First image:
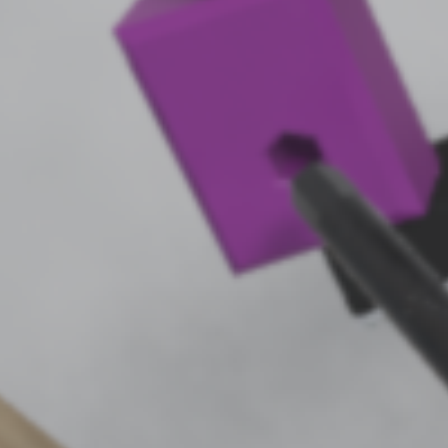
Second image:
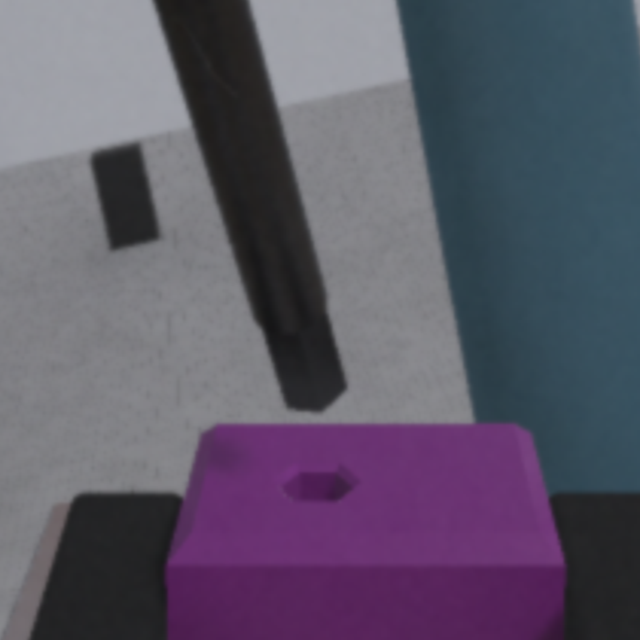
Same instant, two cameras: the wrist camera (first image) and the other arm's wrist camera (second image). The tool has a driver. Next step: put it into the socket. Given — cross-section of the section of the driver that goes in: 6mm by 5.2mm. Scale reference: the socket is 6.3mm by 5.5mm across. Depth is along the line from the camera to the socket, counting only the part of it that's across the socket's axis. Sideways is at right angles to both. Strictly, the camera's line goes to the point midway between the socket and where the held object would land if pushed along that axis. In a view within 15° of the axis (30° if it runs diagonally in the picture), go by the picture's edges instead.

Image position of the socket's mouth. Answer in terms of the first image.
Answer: (295, 160)
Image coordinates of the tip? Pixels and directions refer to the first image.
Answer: (314, 186)
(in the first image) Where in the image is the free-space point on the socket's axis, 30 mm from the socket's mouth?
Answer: (235, 283)
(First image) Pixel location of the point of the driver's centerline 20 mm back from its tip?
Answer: (380, 261)
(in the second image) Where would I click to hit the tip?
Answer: (314, 388)
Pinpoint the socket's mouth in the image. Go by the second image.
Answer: (316, 481)
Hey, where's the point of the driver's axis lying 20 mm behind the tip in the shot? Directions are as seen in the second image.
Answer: (262, 210)
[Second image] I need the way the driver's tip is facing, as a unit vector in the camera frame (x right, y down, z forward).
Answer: [0.17, 0.80, 0.58]
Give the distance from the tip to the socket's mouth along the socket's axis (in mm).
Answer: 10 mm
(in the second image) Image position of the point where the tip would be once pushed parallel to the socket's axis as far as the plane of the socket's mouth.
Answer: (314, 506)
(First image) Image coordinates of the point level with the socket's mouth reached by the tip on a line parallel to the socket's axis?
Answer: (331, 148)
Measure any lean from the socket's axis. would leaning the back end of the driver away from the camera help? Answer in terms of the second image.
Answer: yes
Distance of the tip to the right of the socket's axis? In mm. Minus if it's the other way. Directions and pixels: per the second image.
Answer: 0
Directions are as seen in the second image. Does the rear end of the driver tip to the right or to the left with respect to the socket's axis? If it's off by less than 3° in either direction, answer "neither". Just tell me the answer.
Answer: Left
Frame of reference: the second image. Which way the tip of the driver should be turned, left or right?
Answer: It should be turned to the left.
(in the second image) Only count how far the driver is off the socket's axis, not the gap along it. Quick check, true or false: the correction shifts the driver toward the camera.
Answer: False
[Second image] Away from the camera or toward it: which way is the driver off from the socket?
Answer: toward
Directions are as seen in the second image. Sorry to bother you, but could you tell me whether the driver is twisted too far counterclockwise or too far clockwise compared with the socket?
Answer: Clockwise
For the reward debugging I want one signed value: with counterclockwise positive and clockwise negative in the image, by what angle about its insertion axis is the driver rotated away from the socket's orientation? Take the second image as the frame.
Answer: -16.6°
